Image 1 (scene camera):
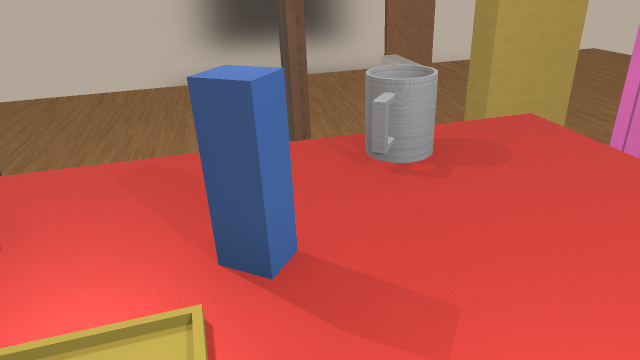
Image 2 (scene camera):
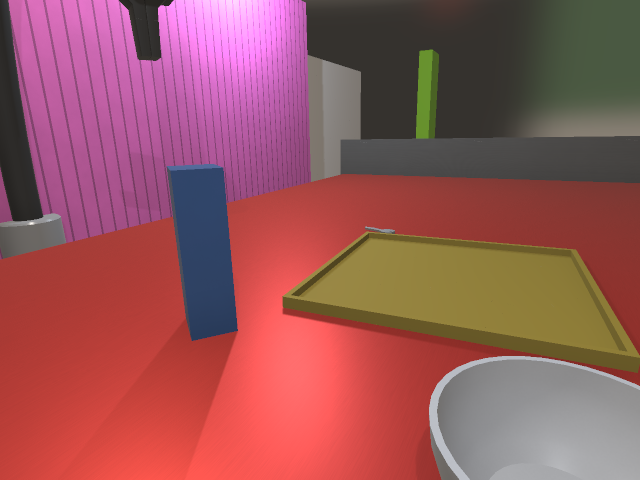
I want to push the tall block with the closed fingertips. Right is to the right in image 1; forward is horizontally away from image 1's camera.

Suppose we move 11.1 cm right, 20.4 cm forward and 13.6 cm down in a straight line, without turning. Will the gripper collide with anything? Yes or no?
No
